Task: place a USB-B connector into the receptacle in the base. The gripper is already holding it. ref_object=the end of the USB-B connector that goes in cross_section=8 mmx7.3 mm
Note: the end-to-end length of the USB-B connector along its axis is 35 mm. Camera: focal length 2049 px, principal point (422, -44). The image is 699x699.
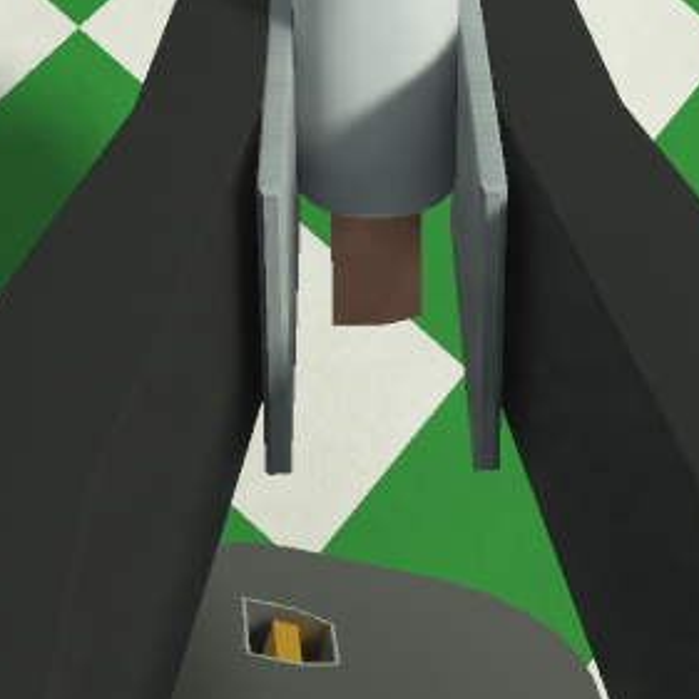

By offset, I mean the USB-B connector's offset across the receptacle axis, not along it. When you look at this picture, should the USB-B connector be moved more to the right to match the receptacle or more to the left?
right
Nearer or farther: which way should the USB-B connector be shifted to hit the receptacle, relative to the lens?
Nearer
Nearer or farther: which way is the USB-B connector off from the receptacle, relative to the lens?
Farther
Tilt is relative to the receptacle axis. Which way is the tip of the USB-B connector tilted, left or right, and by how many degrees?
Right, 15.0 degrees
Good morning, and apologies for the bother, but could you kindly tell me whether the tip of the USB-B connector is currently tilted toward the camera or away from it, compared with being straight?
Away
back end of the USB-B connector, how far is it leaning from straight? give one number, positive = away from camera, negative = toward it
-15.1°
